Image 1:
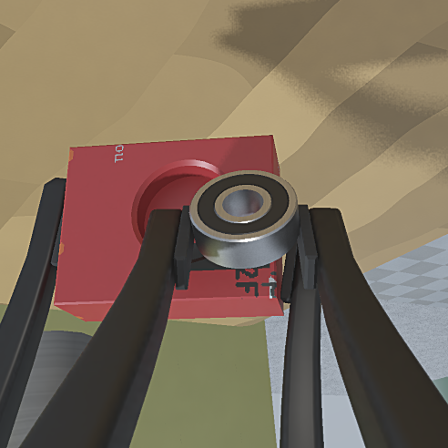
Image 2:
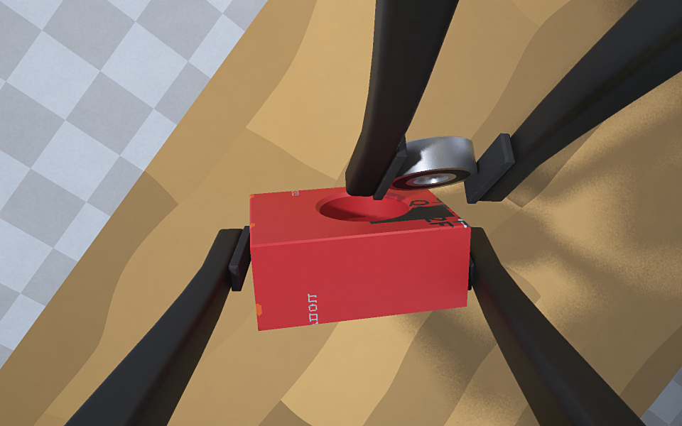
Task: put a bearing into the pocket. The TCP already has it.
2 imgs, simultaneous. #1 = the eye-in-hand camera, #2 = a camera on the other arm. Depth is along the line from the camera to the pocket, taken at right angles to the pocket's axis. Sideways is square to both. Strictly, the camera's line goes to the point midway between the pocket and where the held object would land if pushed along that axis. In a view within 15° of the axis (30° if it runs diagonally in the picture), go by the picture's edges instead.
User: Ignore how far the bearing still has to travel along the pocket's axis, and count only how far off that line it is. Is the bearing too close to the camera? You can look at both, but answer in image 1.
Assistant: Yes.
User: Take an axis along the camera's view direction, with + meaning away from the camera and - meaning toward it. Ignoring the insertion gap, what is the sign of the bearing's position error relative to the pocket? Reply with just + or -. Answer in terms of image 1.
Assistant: -
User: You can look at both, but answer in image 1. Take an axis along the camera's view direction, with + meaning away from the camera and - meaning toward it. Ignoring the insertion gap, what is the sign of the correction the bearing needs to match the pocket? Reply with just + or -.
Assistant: +
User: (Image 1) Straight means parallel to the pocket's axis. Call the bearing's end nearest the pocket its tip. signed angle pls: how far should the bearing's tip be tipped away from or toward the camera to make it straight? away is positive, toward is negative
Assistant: +26°
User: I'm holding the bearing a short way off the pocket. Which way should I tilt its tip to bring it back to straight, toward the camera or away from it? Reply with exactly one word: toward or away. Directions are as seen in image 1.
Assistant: away
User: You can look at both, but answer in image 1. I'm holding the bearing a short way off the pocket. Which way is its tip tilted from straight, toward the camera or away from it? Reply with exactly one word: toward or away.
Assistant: toward
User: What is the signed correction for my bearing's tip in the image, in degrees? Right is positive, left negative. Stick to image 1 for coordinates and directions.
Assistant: 13°
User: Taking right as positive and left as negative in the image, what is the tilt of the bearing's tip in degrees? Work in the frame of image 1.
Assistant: -13°
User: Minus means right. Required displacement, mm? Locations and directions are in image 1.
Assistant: 8.8 mm
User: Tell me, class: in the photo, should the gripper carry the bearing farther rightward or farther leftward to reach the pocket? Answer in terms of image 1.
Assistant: It should carry it farther leftward.
